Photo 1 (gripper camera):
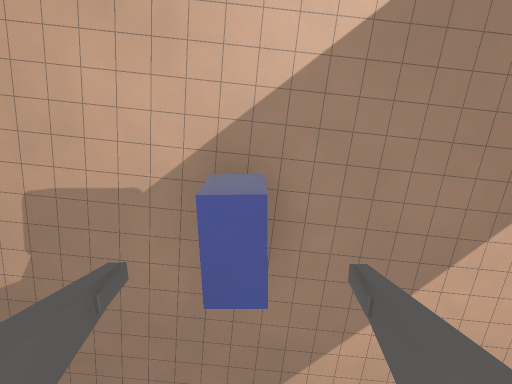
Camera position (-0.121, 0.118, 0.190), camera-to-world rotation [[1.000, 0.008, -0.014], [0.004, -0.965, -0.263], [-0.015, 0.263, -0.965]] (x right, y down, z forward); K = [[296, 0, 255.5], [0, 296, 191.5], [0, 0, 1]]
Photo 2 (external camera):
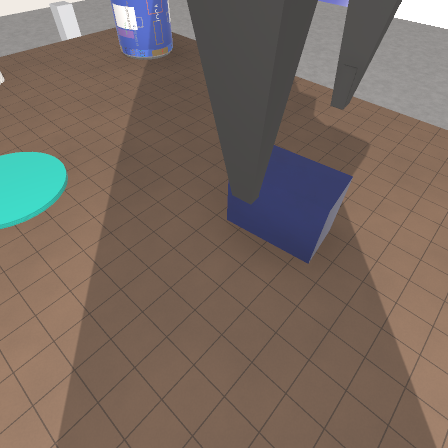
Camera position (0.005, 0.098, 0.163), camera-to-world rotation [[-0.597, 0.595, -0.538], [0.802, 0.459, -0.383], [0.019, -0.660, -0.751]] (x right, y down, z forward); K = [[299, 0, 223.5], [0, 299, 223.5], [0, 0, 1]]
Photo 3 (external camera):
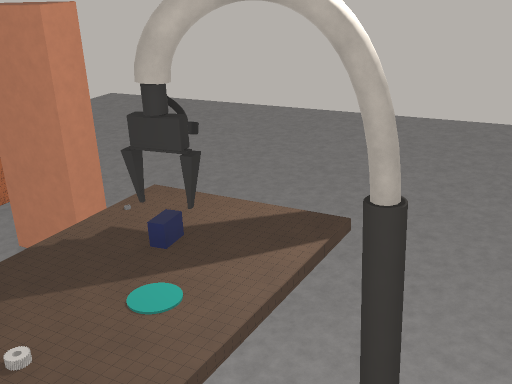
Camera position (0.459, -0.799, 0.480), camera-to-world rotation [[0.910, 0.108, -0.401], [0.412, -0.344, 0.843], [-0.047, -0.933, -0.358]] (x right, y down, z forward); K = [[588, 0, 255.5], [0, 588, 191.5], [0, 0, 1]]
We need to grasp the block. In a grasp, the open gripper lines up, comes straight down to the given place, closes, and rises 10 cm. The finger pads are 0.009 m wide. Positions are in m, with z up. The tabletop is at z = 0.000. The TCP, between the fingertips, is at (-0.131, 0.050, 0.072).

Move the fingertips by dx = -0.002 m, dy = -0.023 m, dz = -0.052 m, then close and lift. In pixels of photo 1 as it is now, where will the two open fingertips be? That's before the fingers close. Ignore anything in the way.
(164, 260) and (318, 261)

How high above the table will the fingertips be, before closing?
0.020 m

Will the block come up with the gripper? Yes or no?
Yes
